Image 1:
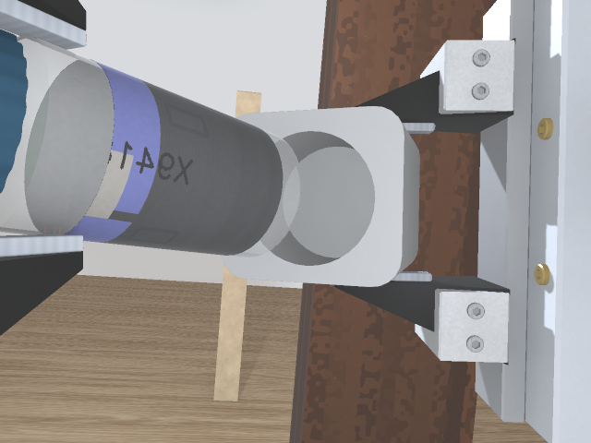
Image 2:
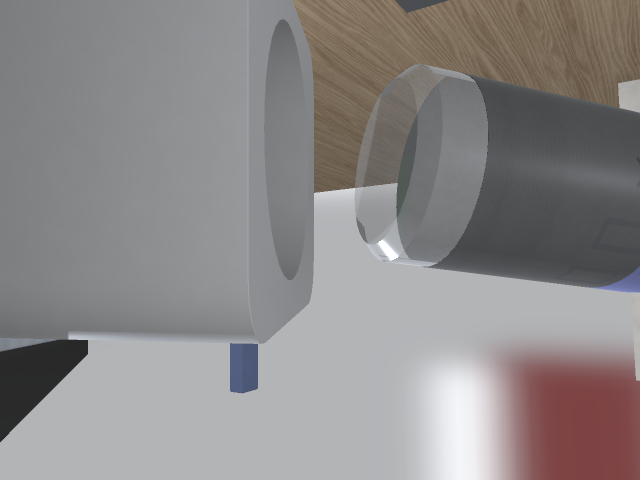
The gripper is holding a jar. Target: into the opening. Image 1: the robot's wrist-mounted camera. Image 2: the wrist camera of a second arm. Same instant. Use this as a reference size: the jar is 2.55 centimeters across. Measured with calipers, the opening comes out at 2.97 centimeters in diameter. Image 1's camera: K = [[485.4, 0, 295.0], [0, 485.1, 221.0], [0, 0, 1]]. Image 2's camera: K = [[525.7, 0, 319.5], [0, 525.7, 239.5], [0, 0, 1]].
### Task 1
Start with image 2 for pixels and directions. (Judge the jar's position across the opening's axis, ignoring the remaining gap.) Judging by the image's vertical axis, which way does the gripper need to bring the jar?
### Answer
Up

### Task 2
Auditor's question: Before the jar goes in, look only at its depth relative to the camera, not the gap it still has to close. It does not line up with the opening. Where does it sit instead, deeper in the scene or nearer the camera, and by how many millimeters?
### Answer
Deeper in the scene, 7 mm

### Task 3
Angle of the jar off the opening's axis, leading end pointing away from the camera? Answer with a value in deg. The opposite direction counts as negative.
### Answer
-19

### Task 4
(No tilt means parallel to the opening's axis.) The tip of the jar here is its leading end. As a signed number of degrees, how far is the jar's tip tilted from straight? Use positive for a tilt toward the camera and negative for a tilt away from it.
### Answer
+19°

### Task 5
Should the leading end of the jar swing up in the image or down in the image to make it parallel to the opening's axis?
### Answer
down

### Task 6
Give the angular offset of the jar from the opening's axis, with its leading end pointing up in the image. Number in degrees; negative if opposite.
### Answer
10

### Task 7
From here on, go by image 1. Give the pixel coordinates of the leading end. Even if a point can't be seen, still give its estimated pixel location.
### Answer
[259, 195]

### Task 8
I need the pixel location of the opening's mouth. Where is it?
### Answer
[307, 198]

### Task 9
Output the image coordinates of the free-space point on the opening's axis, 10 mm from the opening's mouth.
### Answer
[292, 196]

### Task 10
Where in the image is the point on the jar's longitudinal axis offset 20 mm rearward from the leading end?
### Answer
[179, 176]

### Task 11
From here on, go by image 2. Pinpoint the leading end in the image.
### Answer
[381, 162]

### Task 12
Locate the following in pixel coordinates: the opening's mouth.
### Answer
[291, 154]

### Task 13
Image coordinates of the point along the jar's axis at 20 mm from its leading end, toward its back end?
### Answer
[516, 185]

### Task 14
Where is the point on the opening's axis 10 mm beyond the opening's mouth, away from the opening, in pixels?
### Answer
[376, 153]

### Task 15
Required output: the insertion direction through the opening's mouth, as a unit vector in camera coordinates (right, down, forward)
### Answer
[-0.99, 0.00, 0.11]

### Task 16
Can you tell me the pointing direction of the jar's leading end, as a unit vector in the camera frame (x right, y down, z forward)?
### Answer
[-0.96, -0.13, -0.24]

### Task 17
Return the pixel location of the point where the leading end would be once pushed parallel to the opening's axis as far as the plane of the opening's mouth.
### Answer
[300, 163]

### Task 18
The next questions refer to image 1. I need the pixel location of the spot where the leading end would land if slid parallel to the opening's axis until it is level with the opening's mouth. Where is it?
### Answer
[277, 198]

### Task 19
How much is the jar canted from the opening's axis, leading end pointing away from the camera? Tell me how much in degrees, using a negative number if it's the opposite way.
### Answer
-21

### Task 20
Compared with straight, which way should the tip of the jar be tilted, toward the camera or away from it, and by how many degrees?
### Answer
Away from the camera, 21°
